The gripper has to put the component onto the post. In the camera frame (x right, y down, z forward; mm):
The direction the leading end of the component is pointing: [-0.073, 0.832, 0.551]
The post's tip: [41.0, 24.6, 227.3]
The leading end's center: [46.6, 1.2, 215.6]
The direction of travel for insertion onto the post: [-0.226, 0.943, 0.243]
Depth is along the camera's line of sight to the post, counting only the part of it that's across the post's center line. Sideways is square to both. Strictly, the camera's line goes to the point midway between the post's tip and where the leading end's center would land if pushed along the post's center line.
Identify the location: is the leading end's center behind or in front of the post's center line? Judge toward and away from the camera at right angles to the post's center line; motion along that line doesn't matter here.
In front
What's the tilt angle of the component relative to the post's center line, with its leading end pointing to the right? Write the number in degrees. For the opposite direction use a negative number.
3
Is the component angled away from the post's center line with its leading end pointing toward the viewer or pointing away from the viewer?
Away
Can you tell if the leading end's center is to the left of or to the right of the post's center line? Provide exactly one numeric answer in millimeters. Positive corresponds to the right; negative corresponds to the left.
1.1
